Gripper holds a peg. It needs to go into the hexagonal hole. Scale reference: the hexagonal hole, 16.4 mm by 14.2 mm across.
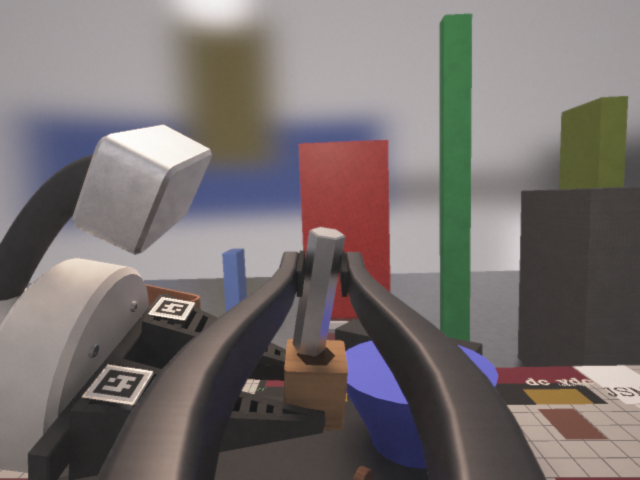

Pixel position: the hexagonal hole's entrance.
(316, 355)
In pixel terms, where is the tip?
(308, 347)
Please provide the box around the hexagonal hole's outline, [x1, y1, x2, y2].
[297, 345, 334, 365]
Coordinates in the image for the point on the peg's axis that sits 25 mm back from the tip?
(317, 295)
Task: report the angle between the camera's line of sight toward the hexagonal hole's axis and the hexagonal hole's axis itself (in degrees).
56
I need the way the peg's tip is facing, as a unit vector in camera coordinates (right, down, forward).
[-0.15, 0.94, 0.31]
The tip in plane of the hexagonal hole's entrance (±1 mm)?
yes
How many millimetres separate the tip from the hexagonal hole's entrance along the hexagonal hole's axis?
0.8 mm
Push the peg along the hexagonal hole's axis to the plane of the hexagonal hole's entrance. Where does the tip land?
(308, 349)
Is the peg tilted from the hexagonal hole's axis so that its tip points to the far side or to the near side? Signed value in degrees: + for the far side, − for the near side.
0
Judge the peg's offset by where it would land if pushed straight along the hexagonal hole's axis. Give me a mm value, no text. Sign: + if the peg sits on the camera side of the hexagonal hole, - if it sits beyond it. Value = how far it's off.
-3.7
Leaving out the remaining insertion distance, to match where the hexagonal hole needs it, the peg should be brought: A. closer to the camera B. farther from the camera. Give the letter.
A
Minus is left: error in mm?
-3.3 mm
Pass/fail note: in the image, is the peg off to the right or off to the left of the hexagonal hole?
Off to the left
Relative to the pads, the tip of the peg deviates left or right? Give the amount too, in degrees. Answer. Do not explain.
9° left
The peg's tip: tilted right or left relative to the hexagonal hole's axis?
left
